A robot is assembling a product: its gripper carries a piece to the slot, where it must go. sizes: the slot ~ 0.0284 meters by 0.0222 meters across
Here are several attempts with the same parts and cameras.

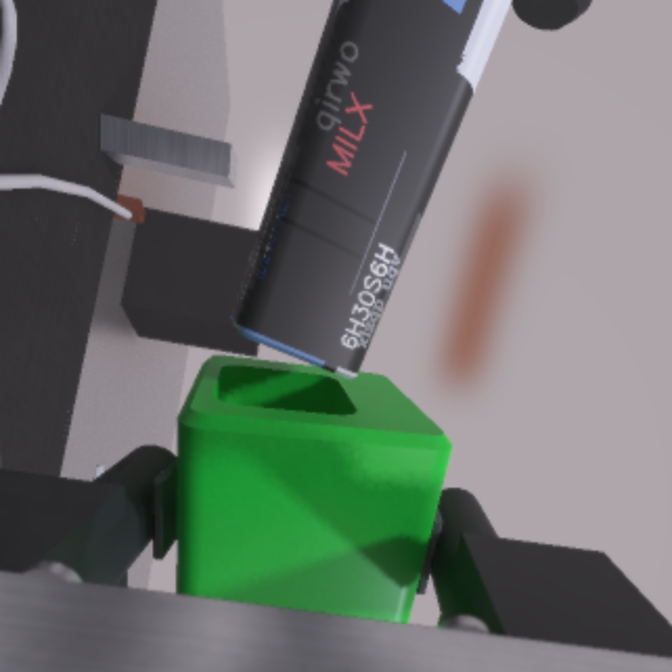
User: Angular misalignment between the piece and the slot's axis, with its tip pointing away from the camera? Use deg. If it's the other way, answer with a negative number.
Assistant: -5
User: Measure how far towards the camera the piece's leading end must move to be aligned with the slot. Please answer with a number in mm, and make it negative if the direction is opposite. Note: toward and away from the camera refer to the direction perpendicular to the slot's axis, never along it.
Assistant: 3.5
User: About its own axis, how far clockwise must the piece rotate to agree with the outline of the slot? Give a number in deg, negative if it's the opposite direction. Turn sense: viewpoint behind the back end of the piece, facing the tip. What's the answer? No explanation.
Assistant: 4
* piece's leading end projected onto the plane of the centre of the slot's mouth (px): (284, 382)

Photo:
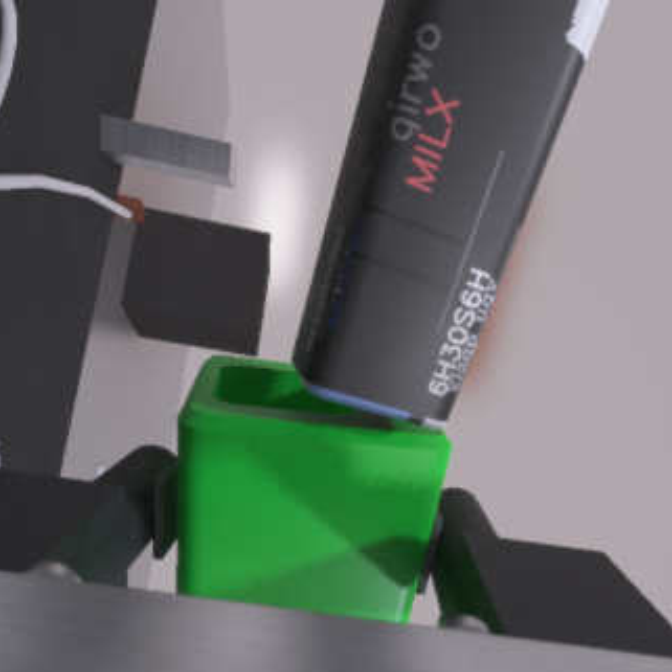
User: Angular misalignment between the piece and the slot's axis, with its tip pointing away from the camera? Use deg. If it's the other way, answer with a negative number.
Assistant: -4
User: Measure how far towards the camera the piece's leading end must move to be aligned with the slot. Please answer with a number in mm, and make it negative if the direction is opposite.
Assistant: -11.5
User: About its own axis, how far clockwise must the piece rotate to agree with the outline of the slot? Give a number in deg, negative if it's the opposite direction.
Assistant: 0
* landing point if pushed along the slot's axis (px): (356, 414)

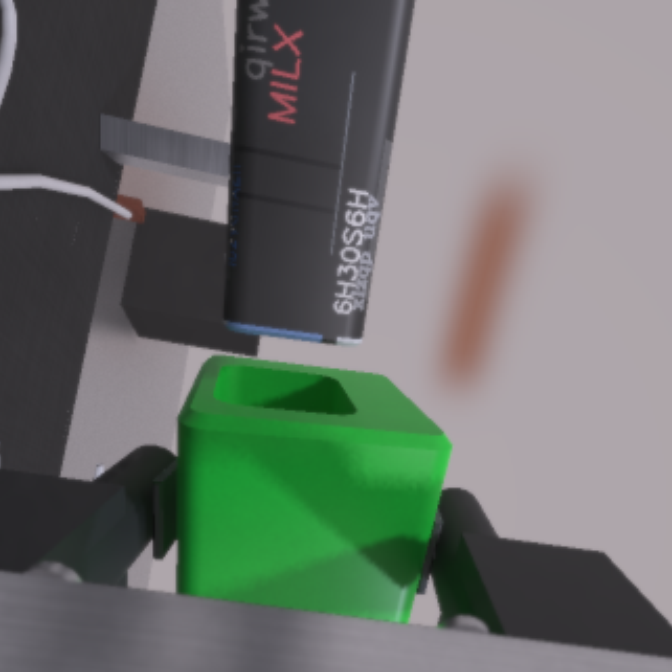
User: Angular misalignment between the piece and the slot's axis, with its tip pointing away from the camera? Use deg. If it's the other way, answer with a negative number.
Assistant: 0
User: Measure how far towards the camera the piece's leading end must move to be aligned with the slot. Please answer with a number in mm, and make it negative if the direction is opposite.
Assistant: 0.0
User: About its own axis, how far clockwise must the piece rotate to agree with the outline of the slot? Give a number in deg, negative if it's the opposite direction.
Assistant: 0
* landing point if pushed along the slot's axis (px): (283, 387)

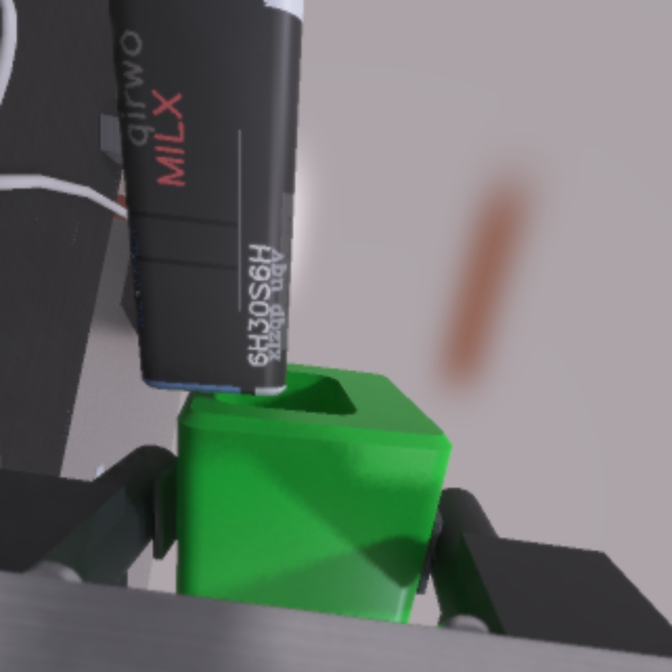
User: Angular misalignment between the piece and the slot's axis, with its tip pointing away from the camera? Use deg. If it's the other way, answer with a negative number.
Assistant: 2
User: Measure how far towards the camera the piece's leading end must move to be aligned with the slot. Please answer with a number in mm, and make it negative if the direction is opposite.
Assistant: -1.7
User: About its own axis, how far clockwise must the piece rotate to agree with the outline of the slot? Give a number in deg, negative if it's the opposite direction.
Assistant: -1
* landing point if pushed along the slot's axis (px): (220, 382)

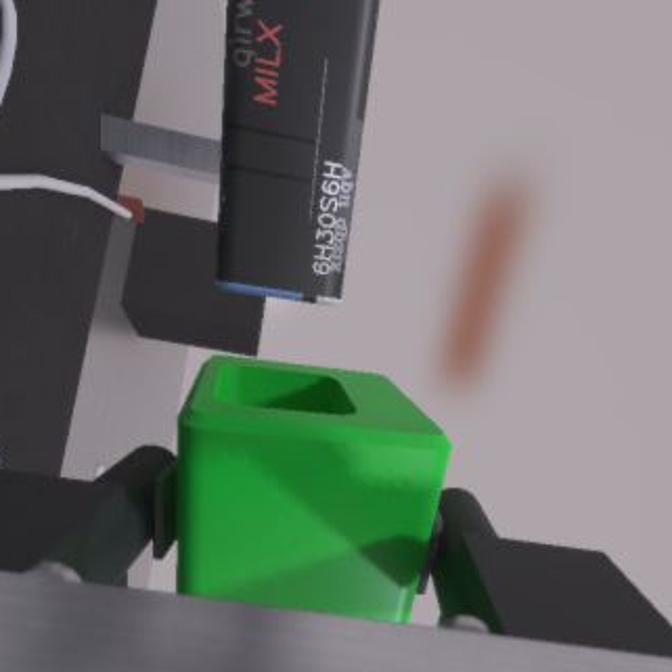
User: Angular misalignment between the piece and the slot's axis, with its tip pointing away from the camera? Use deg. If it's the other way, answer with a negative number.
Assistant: -2
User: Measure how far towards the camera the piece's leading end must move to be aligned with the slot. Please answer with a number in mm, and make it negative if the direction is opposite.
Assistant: 12.0
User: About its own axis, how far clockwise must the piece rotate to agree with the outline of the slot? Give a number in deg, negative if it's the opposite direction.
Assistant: -2
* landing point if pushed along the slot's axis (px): (272, 371)

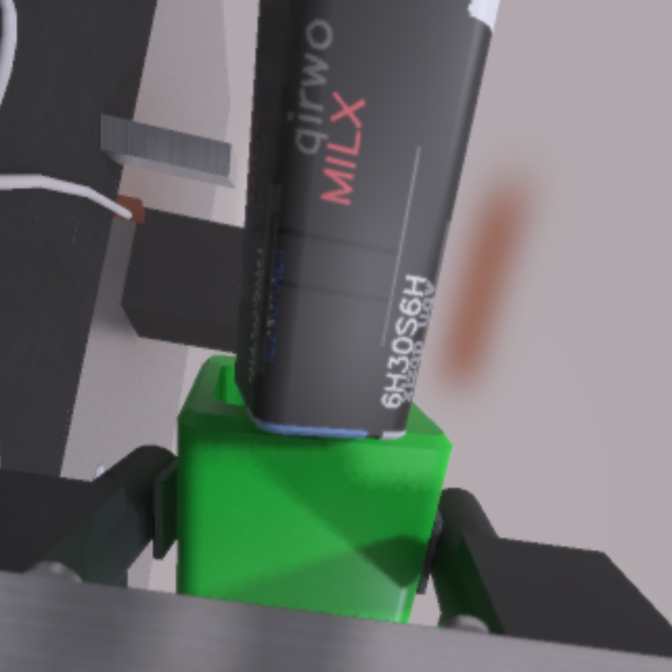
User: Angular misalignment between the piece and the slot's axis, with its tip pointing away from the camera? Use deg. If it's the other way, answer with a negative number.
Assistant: 0
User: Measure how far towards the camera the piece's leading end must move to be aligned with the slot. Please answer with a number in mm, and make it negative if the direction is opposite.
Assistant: -15.1
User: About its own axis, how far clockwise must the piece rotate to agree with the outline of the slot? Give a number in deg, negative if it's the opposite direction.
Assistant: 8
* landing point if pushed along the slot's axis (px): (311, 414)

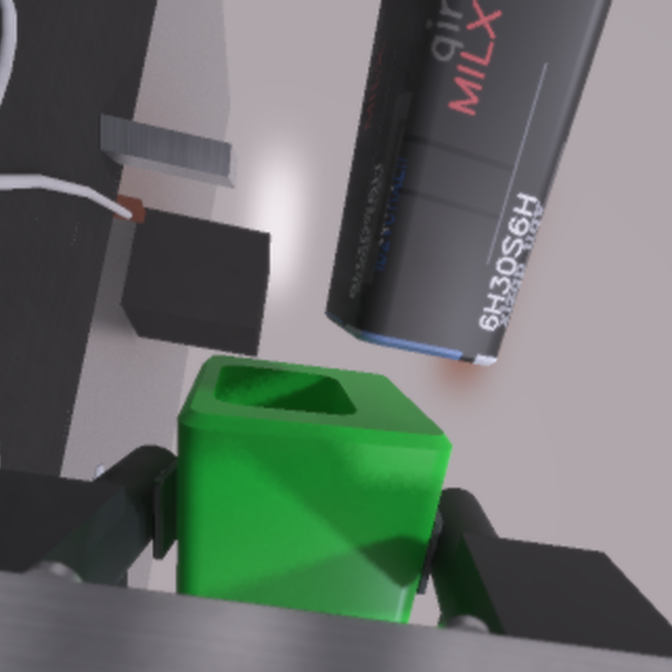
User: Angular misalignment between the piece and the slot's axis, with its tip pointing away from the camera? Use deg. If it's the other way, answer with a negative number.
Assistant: -1
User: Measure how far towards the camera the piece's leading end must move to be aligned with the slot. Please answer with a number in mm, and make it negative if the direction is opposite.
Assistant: -8.1
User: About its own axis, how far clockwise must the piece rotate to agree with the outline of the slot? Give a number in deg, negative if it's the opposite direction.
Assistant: 3
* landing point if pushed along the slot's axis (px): (387, 414)

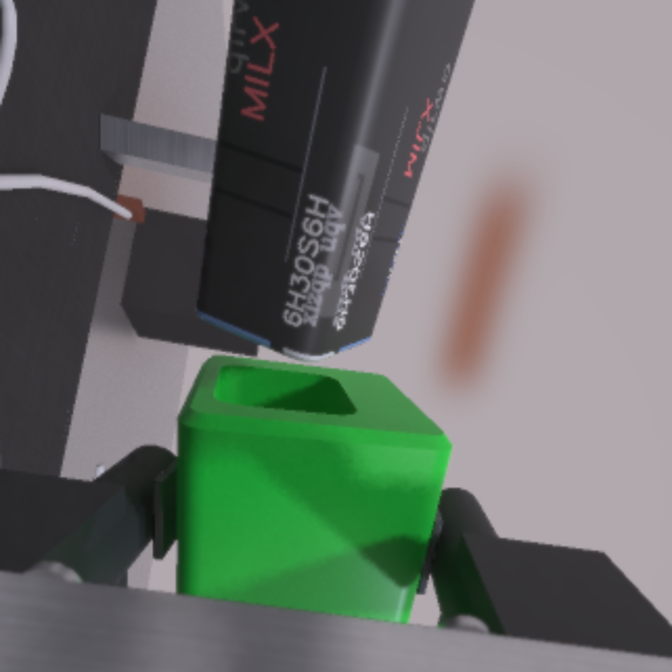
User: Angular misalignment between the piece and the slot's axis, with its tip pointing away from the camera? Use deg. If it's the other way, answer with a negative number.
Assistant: 8
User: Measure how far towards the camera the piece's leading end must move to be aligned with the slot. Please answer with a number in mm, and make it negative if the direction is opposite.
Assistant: -2.1
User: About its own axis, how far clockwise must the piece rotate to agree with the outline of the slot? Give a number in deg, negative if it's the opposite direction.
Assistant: -31
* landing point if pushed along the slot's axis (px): (284, 390)
